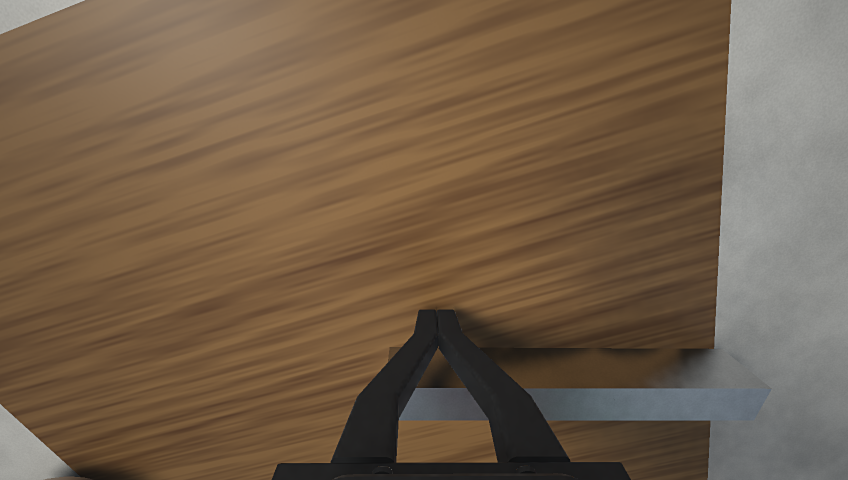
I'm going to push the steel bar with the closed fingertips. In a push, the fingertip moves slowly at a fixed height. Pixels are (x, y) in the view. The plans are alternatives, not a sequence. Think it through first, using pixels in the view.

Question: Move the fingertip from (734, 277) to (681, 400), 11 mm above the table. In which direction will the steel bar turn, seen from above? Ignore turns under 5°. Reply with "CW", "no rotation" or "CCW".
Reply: Center of mass: (564, 382)
Looking along the push, its line passes 62 mm left of the center of mass.
Pushing on the left turns it clockwise.
Answer: CW

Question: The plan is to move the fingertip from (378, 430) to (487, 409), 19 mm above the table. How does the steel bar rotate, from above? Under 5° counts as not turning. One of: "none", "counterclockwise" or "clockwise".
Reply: Center of mass: (564, 382)
The line of the push goes through the center of mass.
That leaves almost no lever to turn it.
Answer: none
